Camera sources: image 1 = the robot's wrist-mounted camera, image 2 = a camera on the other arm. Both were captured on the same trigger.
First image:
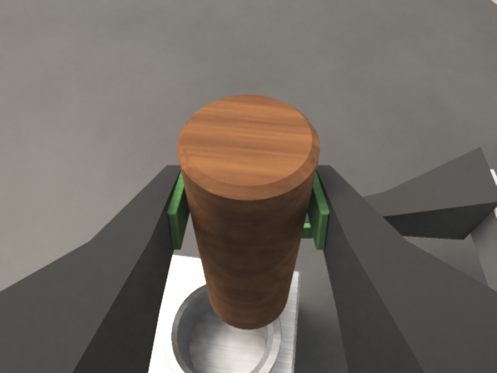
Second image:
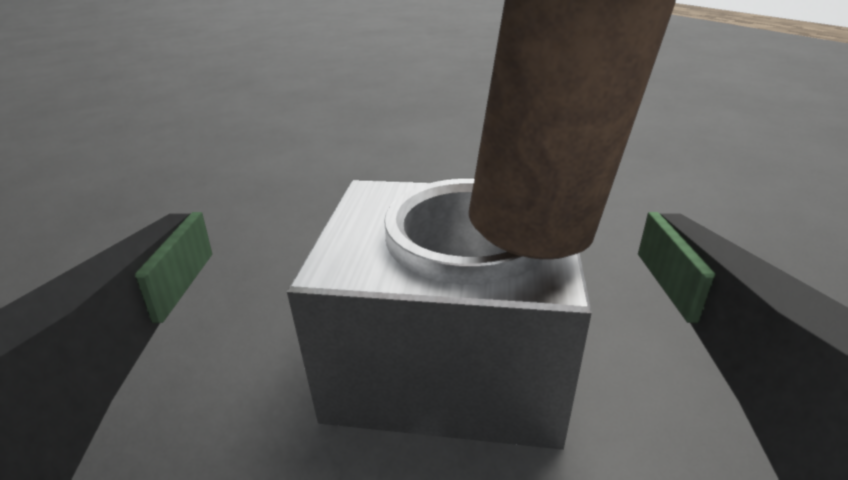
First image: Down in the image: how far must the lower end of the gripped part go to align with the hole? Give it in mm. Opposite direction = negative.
14.9
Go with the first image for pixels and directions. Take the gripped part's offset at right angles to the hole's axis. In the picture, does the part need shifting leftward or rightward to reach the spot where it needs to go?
It needs shifting leftward.
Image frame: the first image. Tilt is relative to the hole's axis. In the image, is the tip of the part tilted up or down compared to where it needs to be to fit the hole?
down
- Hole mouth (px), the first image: (222, 331)
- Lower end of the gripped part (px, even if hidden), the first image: (248, 290)
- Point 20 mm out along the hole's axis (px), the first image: (218, 321)
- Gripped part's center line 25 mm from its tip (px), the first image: (248, 262)
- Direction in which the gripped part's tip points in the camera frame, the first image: [0.00, 0.61, 0.79]
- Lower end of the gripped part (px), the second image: (528, 227)
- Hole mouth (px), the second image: (467, 215)
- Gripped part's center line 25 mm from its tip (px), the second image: (552, 134)
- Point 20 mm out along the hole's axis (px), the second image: (468, 146)
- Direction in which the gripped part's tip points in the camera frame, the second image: [-0.10, 0.83, 0.55]
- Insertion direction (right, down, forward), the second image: [0.03, 0.84, 0.55]
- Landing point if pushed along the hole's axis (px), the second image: (528, 233)
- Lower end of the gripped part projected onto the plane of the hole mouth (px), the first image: (248, 291)
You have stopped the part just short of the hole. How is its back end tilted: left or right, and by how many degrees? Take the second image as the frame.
Right, 7.4°
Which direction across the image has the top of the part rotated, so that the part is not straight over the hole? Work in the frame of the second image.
Right
